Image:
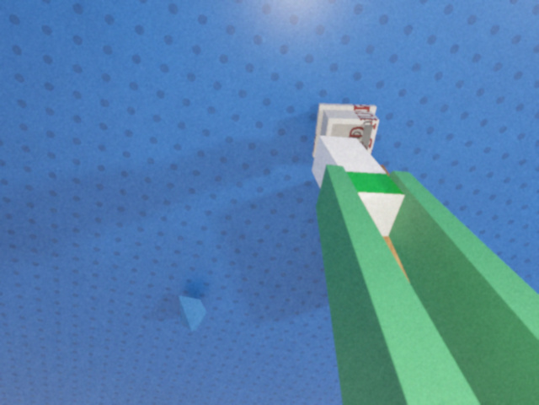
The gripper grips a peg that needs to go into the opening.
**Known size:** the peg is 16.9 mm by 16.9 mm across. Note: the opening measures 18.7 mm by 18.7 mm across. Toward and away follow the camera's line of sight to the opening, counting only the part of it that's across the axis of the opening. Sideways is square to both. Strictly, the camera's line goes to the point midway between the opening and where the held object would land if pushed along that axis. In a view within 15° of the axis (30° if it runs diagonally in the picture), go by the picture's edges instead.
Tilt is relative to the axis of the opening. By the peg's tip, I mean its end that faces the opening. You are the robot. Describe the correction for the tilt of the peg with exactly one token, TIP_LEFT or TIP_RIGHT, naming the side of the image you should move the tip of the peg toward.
TIP_RIGHT

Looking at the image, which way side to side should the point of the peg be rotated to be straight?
Right

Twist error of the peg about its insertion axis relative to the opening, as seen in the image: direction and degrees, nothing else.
clockwise 5°

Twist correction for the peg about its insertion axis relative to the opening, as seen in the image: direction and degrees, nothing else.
counterclockwise 5°
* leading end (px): (333, 154)
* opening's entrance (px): (349, 143)
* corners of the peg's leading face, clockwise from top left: (319, 135), (356, 138), (346, 172), (311, 170)
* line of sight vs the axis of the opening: 29°
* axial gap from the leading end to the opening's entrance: 0.0073 m
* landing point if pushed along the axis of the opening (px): (330, 147)
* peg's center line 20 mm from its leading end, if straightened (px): (343, 177)
